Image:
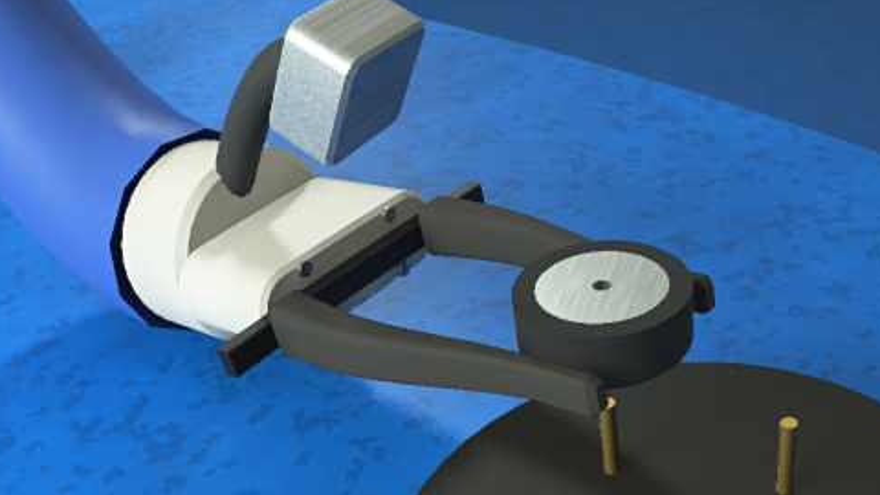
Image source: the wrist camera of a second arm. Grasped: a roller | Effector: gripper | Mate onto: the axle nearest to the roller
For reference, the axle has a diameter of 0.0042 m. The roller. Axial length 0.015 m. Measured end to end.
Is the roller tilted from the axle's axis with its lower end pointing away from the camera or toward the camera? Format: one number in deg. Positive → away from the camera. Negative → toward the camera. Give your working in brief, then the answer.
Lower end at [605, 337]
10 mm back along its center line: [603, 303]
If it were straight, that would be at [603, 303]
The difference has a component of 0.0 px away from the camera
At about 2.31 px/mm, that's 0.0 / 2.31 = 0.0 mm
Its top leans asin(0.0 / 10) = 0° that way
Final answer: 0
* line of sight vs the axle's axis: 51°
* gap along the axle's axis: 19.2 mm
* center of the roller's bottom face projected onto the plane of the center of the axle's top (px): [610, 399]
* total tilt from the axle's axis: 0°
